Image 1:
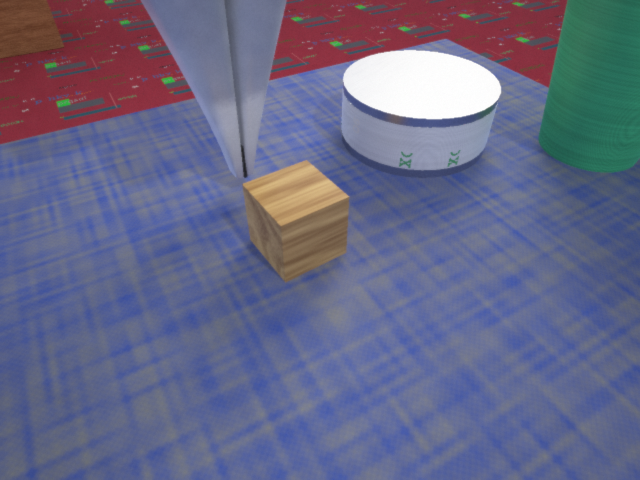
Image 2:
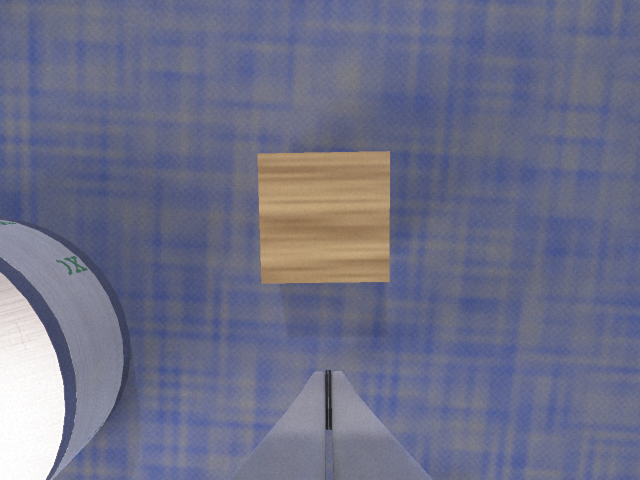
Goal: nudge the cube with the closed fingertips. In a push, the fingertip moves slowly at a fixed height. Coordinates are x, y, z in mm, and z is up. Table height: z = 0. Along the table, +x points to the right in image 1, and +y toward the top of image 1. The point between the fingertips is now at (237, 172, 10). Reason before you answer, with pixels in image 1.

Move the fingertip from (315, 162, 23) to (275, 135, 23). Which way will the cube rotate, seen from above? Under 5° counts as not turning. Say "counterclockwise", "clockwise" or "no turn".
Center of mass: (296, 219)
Path: (401, 162) to (316, 198)
The line of the push goes through the center of mass.
That leaves almost no lever to turn it.
Answer: no turn
